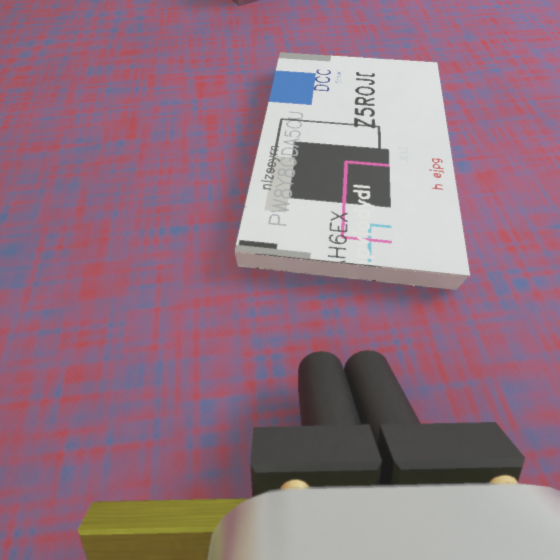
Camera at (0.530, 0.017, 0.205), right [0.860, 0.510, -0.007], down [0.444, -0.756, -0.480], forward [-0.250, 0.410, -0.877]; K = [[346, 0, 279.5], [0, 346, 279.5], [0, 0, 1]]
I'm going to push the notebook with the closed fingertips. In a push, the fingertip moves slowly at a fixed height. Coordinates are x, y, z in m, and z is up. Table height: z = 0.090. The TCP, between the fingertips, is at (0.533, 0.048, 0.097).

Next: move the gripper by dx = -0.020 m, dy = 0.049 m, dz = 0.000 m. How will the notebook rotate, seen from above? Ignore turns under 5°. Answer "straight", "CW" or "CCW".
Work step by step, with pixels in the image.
The push goes from (342, 375) to (349, 236).
In the image, it goes mostly up.
The center of mass is at (352, 149).
The push's line passes through the center of mass.
Pushing up, through the center of mass, slides it with almost no turn.
Answer: straight
